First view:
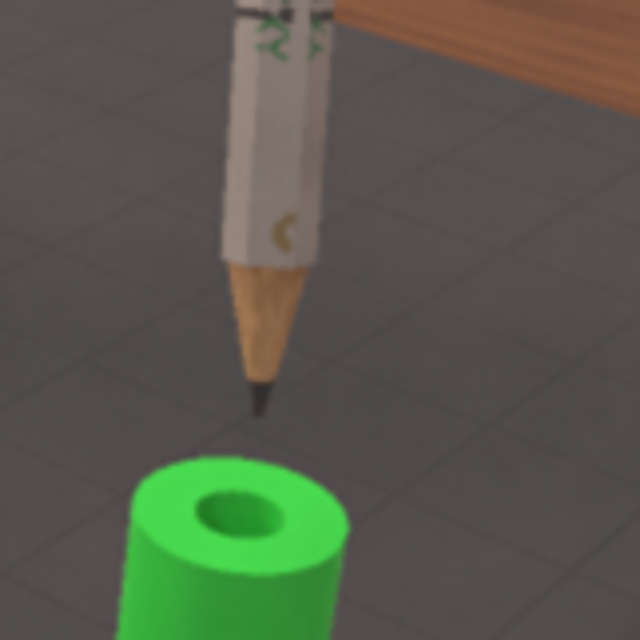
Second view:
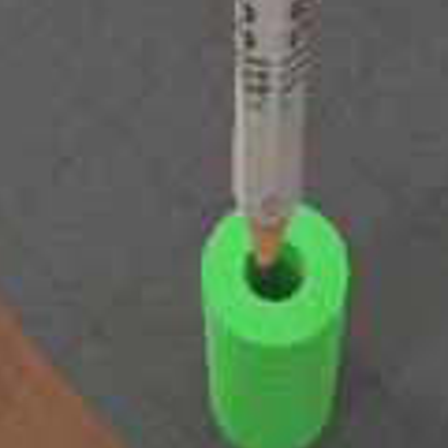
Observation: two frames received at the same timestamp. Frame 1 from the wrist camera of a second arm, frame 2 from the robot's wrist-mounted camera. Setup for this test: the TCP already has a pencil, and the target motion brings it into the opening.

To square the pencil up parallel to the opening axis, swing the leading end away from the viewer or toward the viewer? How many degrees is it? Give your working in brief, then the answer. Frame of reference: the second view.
Leading end at (265, 276)
30 mm back along its center line: (269, 99)
If it were straight, that would be at (266, 170)
The difference has a component of 76.9 px away from the viewer
At about 8.36 px/mm, that's 76.9 / 8.36 = 9.2 mm
Its top leans asin(9.2 / 30) = 18° that way, so its leading end points toward the viewer
Answer: 18° away
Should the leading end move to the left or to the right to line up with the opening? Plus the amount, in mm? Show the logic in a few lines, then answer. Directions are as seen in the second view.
Leading end at (265, 276), opening at (274, 269)
Gap along the axis ≈ 14.2 mm
Pushed straight in, it lands at (264, 318)
Its miss has a component of 9.2 px to the left
Scale that way ≈ 7.44 px/mm
Offset = 9.2 / 7.44 = 1.2 mm
Answer: 1.2 mm right
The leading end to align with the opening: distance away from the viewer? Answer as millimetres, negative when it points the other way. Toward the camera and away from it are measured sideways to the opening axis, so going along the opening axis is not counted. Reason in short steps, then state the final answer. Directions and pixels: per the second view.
The second view: leading end at (265, 276), opening at (274, 269)
The first view: leading end at (258, 416), opening at (239, 514)
Let g be the gap along the axis, d the offset away from the second view's camera, and s the offset to the right in the second view
s ≈ -1.2 mm
In the second view it looks -0.9 mm out along the axis: 0.36 g + 0.93 d + 0.01 s = -0.9
In the first view it looks 8.7 mm out along the axis: 0.85 g + 0.51 d + 0.13 s = 8.7
Solving: g = 14.3 mm, d = -6.5 mm
Answer: 6.5
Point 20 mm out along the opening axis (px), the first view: (266, 324)
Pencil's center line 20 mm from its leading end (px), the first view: (273, 189)
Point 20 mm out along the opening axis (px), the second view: (276, 207)
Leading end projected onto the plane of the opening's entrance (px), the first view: (239, 552)
